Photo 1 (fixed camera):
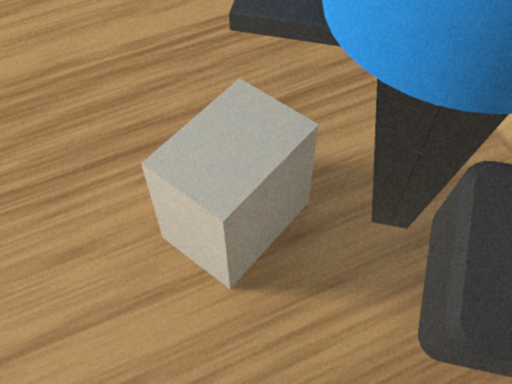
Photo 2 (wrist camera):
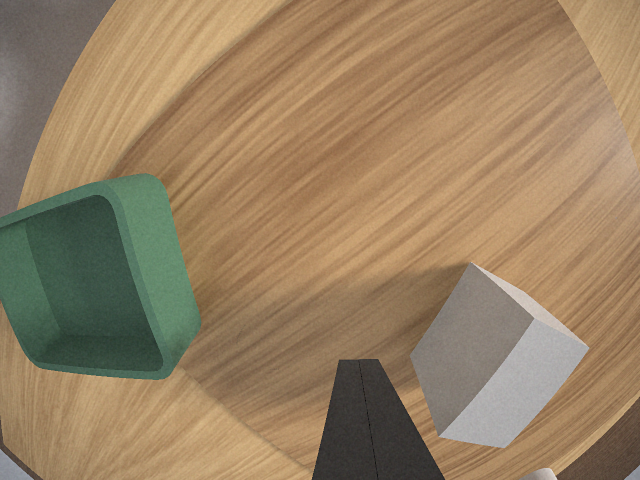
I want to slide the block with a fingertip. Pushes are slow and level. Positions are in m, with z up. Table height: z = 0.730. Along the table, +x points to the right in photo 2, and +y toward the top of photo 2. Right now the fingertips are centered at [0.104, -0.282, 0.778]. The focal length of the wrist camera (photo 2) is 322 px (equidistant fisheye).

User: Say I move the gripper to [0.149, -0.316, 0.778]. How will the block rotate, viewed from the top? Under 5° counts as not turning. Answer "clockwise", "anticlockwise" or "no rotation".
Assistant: anticlockwise

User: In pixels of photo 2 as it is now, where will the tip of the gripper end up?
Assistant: [459, 420]

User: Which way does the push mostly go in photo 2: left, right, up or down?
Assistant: right
